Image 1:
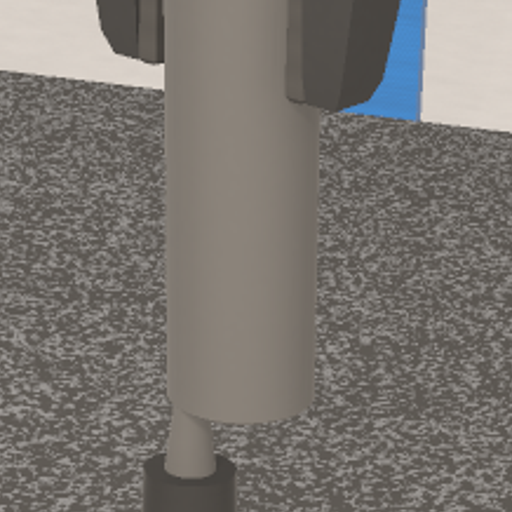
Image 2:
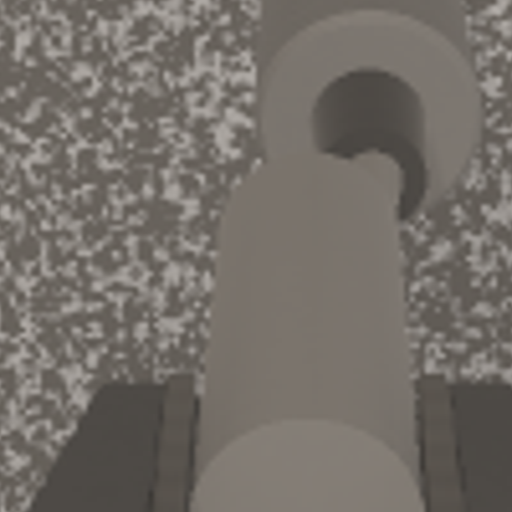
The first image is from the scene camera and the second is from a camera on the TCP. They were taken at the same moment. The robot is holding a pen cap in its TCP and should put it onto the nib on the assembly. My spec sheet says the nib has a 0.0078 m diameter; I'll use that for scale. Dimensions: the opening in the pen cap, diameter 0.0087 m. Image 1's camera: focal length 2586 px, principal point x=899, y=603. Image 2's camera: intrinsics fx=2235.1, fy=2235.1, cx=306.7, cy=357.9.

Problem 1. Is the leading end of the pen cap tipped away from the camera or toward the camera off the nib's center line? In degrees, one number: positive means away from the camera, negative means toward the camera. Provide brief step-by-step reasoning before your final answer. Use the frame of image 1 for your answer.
Leading end at x=241, y=397
20 mm back along its center line: x=242, y=145
If it were straight, that would be at x=247, y=142
The difference has a component of 2.5 px toward the camera
At about 4.11 px/mm, that's 2.5 / 4.11 = 0.6 mm
Its tail end leans asin(0.6 / 20) = 2° that way, so its leading end points away from the camera
Answer: +2

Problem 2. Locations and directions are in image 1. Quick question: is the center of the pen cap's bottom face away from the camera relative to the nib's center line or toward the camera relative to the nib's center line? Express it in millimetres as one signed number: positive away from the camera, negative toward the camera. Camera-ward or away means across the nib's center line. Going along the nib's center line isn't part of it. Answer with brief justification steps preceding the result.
Image 1: leading end at x=241, y=397, nib at x=191, y=390
Image 2: leading end at x=309, y=235, nib at x=374, y=221
Let g be the gap along the axis, d the offset away from image 1's camera, and s the offset to the right in image 1
s ≈ 3.7 mm
In image 1 it looks -0.4 mm out along the axis: 0.92 g + 0.38 d = -0.4
In image 2 it looks 0.5 mm out along the axis: 0.4 g + 0.78 d + 0.48 s = 0.5
Solving: g = 0.3 mm, d = -1.8 mm
Answer: -1.8

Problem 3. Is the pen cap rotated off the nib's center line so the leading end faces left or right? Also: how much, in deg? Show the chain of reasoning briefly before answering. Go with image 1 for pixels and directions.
Leading end at x=241, y=397
20 mm back along its center line: x=242, y=145
If it were straight, that would be at x=247, y=142
The difference has a component of 5.1 px left
At about 14.21 px/mm, that's 5.1 / 14.21 = 0.4 mm
Its tail end leans asin(0.4 / 20) = 1° that way, so its leading end points right
Answer: right, 1°

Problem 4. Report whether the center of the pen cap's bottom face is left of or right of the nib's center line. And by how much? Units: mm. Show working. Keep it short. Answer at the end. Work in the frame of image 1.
Leading end at x=241, y=397, nib at x=191, y=390
Gap along the axis ≈ 0.3 mm
Pushed straight on, it lands at x=241, y=401
Its miss has a component of 49.6 px right
Scale that way ≈ 13.56 px/mm
Offset = 49.6 / 13.56 = 3.7 mm
Answer: right, 3.7 mm

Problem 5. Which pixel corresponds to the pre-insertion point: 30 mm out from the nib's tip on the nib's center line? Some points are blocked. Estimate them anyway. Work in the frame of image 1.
x=198, y=1

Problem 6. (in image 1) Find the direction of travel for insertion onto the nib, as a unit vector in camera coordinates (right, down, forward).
[-0.13, 0.89, 0.43]

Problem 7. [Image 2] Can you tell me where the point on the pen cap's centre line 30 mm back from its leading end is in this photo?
x=307, y=467

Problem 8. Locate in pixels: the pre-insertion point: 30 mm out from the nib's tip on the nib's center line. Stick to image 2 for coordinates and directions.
x=391, y=469

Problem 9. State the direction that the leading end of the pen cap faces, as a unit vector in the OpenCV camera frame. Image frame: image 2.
[0.00, -0.42, 0.91]

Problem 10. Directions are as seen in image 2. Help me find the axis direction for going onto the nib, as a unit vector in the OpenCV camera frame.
[0.00, -0.46, 0.89]

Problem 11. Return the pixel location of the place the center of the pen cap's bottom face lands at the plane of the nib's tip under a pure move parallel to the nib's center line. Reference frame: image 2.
x=309, y=232

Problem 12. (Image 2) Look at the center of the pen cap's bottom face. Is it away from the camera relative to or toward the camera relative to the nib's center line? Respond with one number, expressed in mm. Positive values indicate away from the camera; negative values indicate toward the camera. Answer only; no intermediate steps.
+0.6
